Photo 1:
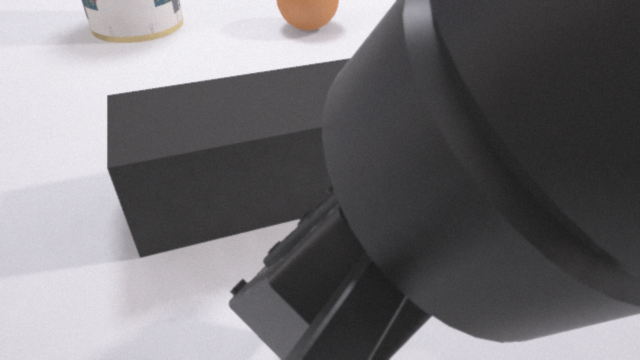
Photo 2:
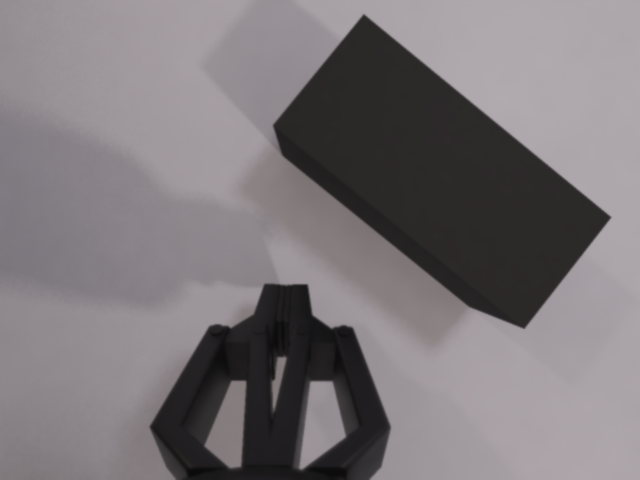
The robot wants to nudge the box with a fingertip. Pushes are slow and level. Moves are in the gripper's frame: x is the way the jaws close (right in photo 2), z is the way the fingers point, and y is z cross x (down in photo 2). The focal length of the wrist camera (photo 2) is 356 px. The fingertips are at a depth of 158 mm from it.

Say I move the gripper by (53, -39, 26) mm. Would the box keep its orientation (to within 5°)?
Yes

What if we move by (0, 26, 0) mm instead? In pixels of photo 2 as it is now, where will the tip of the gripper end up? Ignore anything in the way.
(287, 343)

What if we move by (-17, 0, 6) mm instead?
(250, 292)

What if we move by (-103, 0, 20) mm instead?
(75, 271)
